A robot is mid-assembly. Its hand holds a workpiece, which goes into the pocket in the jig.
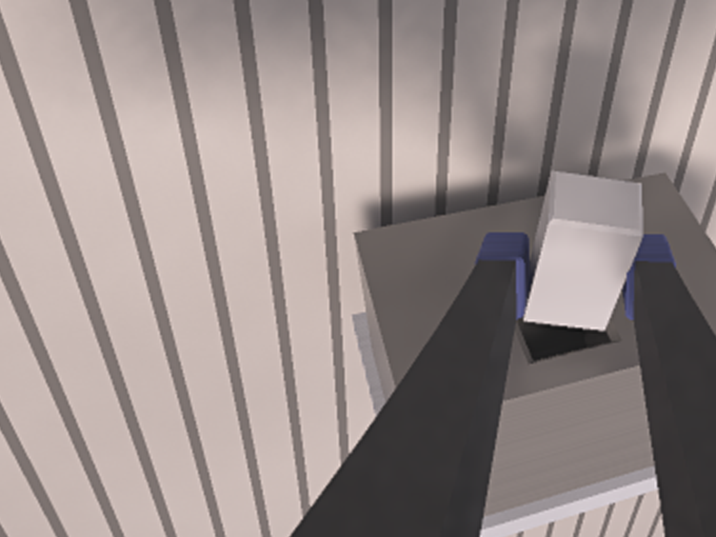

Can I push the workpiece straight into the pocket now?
Not yet. Swing the workpiece's tail end 7 degrees left and 9 degrees away from the camera, pivoting on its tip. Turn it 21 degrees counterclockwise, as seen from its tail end. Then push it straight in.
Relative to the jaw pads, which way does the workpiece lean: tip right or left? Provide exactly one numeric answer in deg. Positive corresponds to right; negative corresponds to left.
-10
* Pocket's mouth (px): x=562, y=323
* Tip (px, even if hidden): x=564, y=302
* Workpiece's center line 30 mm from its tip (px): x=596, y=202
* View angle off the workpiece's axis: 34 degrees
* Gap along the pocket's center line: 0.61 cm
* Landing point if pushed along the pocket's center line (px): x=562, y=323
